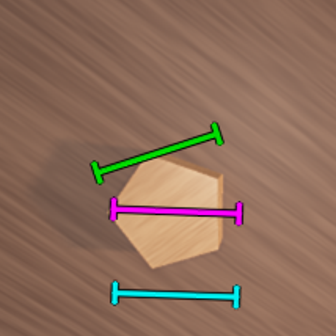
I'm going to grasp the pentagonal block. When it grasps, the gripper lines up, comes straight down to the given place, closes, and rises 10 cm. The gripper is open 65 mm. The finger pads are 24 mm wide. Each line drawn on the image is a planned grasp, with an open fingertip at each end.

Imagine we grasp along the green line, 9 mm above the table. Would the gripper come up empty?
Yes
